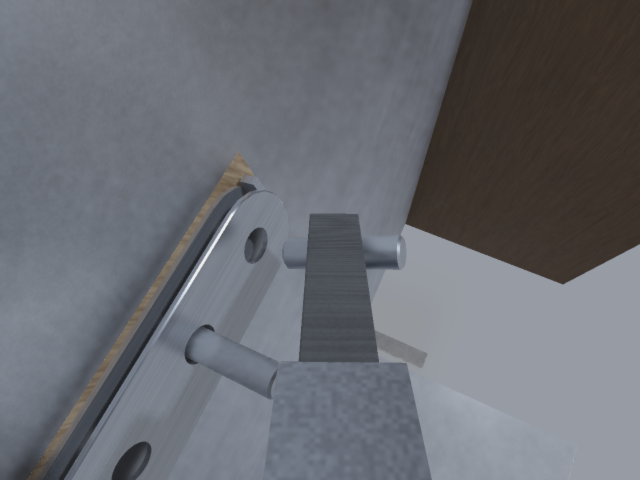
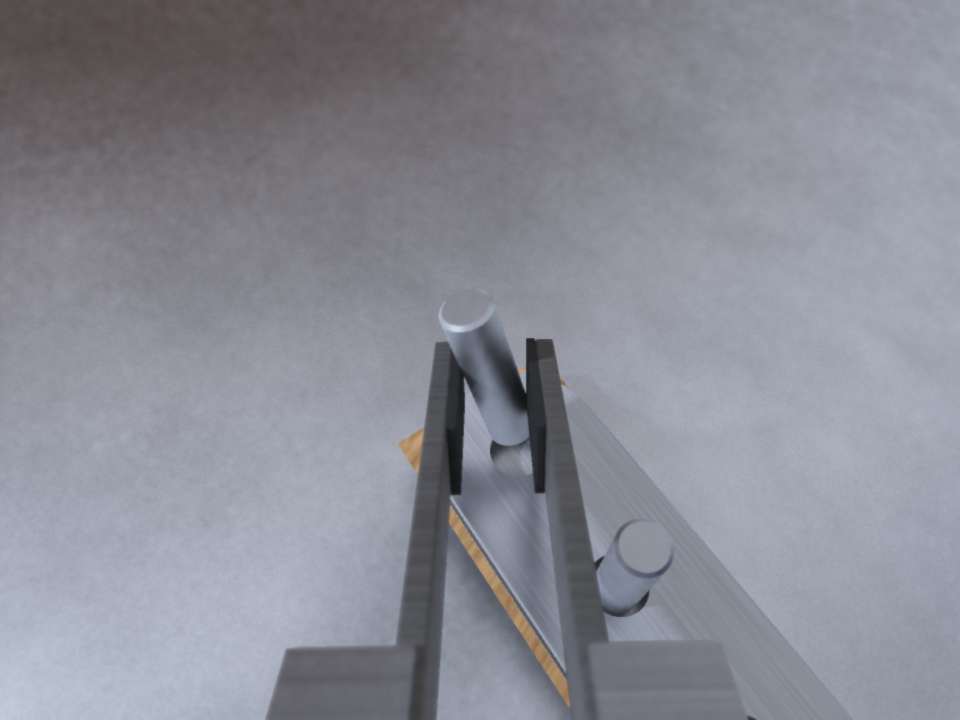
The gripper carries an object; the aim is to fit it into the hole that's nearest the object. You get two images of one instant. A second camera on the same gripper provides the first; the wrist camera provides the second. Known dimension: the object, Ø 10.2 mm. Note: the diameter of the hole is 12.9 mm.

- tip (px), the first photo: [288, 253]
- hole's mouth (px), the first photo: [256, 245]
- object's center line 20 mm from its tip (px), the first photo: [346, 252]
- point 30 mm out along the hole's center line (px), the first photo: [333, 270]
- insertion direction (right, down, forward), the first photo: [-0.87, -0.26, 0.42]
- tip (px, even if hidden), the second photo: [512, 427]
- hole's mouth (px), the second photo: [517, 450]
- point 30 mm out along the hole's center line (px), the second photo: [520, 389]
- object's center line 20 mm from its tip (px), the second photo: [489, 369]
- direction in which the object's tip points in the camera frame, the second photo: [0.25, 0.63, 0.74]
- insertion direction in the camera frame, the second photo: [0.03, 0.50, 0.86]
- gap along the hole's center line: 13.6 mm
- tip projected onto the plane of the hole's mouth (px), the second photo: [511, 451]
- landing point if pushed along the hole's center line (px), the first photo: [255, 242]
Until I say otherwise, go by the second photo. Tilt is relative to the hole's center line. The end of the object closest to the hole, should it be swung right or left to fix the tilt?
It should be swung left.
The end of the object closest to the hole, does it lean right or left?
It leans right.
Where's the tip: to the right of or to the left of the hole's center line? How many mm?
1.4 mm left
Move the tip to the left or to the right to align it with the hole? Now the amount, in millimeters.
1.4 mm right
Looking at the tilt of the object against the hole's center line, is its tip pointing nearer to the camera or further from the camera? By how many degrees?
9° nearer
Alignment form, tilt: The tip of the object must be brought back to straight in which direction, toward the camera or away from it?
The tip must be brought back 9° away from the camera.
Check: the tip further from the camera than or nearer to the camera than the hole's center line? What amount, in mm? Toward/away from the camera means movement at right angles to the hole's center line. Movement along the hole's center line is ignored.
0.5 mm nearer
